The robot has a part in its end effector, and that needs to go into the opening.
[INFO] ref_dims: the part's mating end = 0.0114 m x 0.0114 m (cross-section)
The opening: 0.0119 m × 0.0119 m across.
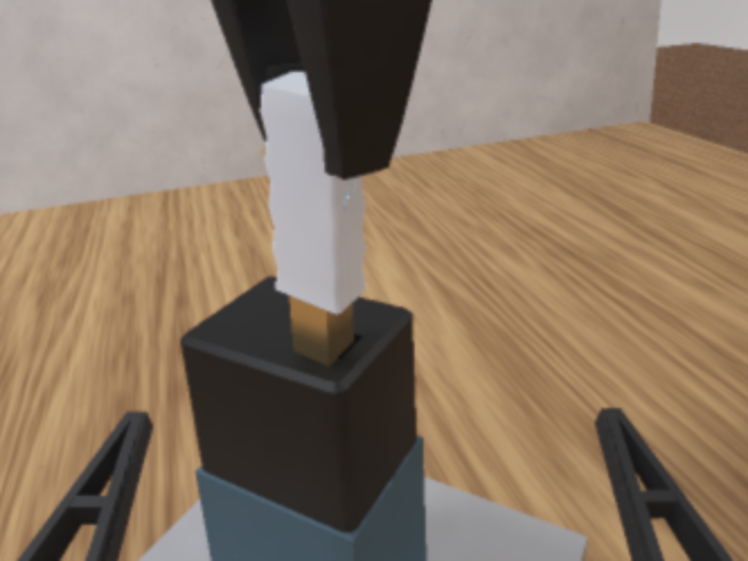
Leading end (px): [323, 347]
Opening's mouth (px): [334, 342]
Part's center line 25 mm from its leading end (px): [320, 269]
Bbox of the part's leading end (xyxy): [295, 328, 351, 366]
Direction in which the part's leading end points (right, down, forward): [-0.01, 0.89, 0.46]
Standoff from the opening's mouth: 0.13 cm
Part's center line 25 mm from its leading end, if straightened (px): [316, 262]
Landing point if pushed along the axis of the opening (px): [324, 351]

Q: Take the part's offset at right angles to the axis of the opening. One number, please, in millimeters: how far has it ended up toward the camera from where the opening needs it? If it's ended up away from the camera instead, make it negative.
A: +3.7 mm

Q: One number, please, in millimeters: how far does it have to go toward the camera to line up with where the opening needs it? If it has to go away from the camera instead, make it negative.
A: -3.7 mm

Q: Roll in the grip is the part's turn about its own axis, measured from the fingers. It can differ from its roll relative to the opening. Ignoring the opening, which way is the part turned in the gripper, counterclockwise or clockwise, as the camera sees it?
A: It's turned counterclockwise in the gripper.

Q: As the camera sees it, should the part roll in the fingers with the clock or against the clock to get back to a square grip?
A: with the clock

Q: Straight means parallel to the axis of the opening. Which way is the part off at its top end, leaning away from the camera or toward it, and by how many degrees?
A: Toward the camera, 8°

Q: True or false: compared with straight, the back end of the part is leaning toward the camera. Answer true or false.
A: true

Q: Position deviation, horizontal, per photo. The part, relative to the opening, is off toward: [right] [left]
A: Left
